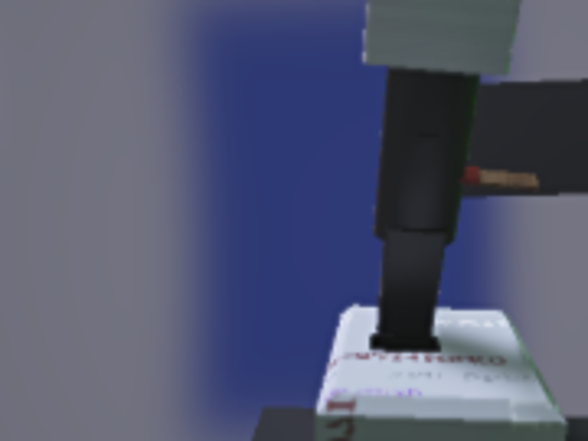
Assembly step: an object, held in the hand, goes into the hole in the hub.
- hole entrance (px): [404, 343]
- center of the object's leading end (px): [404, 318]
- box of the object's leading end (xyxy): [375, 298, 432, 339]
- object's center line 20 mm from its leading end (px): [419, 194]
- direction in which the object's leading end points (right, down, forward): [-0.09, 0.81, 0.58]
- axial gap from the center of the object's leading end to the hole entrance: 1.9 mm
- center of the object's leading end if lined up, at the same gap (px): [405, 328]
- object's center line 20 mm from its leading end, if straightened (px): [410, 169]

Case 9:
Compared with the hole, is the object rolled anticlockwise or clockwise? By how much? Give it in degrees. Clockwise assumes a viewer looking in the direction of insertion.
Unclear from this view: somewhere between 11° clockwise and 17° anticlockwise. I'd look again from closer, or from another side.

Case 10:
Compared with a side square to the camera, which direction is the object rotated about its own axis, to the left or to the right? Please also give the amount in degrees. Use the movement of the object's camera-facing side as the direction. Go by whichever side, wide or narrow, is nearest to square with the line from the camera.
Unclear from this view: probably between 6° left and 22° right. I'd look again from closer, or from another side.

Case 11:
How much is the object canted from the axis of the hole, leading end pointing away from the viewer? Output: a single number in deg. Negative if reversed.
28

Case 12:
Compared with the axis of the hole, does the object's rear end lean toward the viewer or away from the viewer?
toward

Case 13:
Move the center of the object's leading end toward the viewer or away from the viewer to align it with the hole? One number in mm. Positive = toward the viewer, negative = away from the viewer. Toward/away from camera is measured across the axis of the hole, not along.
5.6

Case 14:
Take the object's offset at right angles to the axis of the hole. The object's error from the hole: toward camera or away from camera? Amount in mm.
Away from camera, 5.6 mm.
